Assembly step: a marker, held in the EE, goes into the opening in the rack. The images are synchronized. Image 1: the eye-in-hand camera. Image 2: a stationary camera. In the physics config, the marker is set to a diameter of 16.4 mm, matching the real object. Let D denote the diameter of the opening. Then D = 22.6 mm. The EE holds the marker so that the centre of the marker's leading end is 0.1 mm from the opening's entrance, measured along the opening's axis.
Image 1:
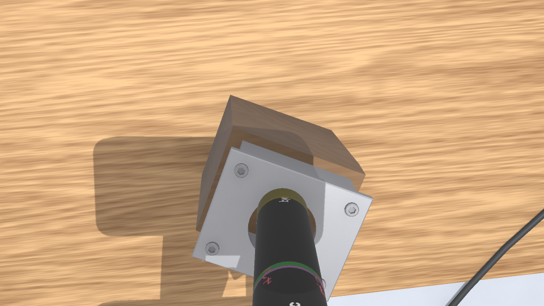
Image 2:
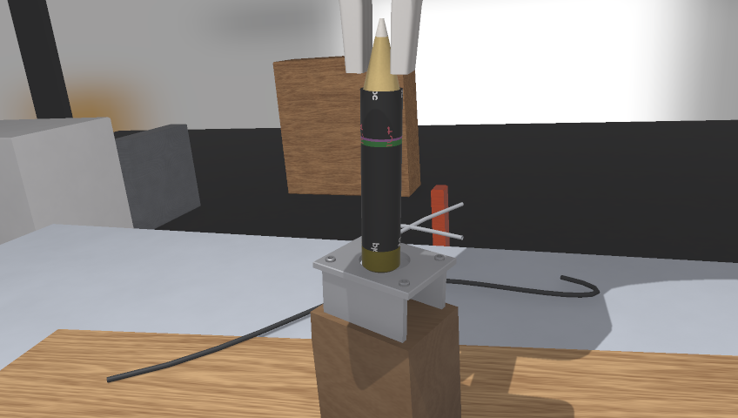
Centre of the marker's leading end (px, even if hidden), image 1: [282, 211]
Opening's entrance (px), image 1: [282, 229]
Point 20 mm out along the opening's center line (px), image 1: [283, 255]
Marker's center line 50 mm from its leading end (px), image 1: [287, 286]
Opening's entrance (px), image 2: [384, 259]
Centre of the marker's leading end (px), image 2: [381, 265]
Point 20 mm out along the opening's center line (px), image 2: [384, 216]
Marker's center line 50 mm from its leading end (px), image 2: [381, 151]
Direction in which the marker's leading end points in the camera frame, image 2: [0.00, 0.94, 0.35]
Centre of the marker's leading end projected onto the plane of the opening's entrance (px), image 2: [381, 265]
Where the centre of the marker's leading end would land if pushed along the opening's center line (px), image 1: [282, 210]
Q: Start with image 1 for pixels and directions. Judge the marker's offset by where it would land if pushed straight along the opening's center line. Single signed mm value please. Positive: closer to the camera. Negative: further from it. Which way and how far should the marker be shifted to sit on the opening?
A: -6.5
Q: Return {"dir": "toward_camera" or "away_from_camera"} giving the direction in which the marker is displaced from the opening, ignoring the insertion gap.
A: {"dir": "toward_camera"}
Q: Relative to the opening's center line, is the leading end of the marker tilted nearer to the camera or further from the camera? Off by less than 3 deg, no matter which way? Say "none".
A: none
